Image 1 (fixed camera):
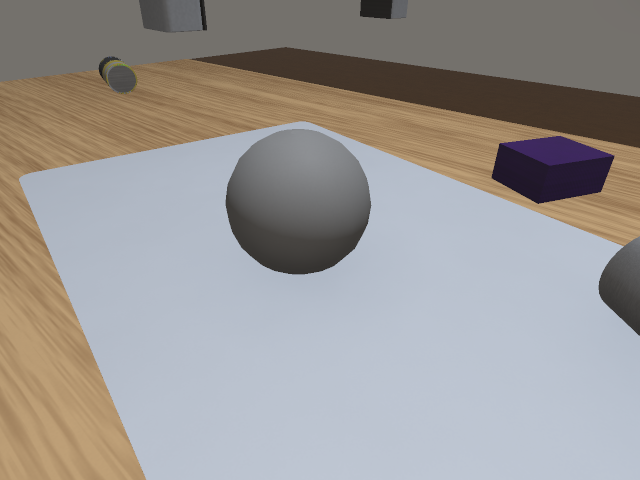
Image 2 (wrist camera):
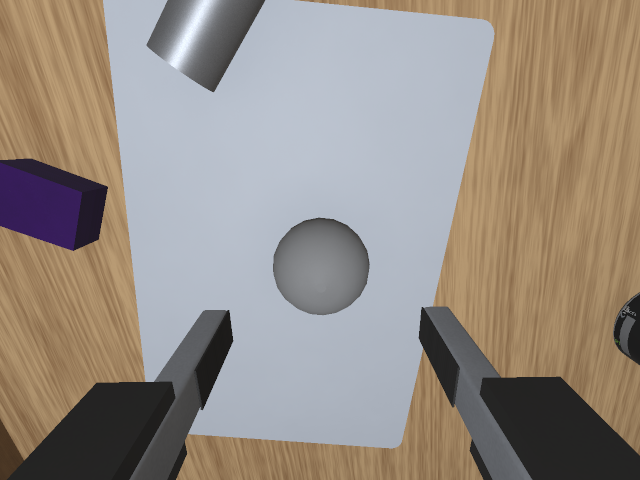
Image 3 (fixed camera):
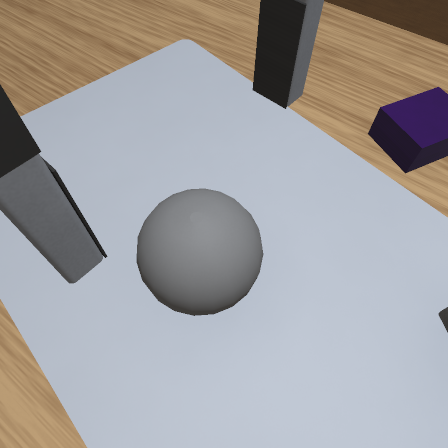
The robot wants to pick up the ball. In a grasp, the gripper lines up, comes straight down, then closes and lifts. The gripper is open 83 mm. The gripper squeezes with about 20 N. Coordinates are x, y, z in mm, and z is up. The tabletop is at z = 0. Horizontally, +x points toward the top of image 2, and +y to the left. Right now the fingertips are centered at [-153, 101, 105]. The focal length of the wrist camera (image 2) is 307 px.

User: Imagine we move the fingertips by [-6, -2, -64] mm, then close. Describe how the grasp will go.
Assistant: It's held firmly, and lifts cleanly.

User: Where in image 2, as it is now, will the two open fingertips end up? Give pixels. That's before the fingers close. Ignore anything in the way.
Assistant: [263, 276] and [391, 274]
